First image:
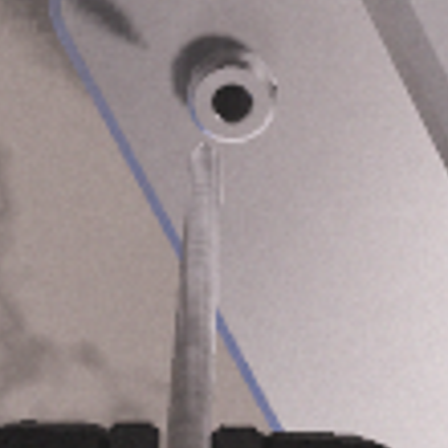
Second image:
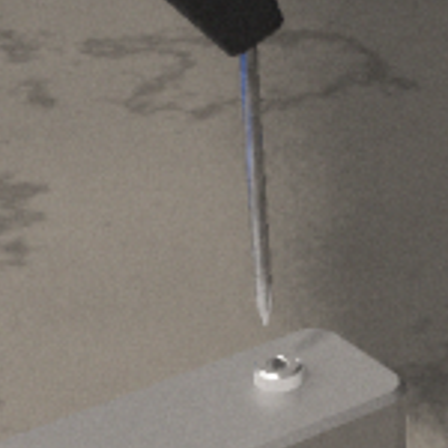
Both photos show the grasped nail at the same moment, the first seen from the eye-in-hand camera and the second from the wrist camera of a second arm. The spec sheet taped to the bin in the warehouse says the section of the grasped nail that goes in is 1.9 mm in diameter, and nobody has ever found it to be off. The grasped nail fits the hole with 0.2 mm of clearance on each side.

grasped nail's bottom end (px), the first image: [206, 143]
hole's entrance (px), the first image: [232, 103]
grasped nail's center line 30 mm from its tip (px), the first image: [190, 410]
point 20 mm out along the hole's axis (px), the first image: [236, 243]
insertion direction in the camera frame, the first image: [0.08, -0.29, 0.95]
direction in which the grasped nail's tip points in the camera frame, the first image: [0.10, -0.30, 0.95]
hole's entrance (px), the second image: [277, 363]
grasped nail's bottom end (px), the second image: [265, 325]
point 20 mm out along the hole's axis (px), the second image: [271, 197]
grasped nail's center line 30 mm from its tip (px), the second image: [248, 59]
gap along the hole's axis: 4 mm
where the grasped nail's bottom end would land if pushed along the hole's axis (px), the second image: [266, 357]
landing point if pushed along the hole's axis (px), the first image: [206, 118]
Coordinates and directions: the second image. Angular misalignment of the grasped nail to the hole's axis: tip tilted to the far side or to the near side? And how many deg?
near side, 1 deg
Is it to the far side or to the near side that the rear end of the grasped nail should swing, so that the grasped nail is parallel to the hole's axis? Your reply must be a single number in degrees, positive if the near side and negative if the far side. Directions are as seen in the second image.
1
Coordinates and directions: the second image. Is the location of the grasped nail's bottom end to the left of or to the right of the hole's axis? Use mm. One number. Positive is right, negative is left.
-1
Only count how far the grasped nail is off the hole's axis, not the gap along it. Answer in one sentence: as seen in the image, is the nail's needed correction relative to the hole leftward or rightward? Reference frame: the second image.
Its needed correction is rightward.
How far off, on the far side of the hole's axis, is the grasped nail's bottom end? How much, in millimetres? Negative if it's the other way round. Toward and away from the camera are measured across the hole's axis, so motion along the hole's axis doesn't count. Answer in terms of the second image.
1
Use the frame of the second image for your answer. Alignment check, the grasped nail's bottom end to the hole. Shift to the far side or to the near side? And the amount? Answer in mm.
near side, 1 mm
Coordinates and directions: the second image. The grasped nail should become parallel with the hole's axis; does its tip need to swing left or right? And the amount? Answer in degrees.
left, 1 deg
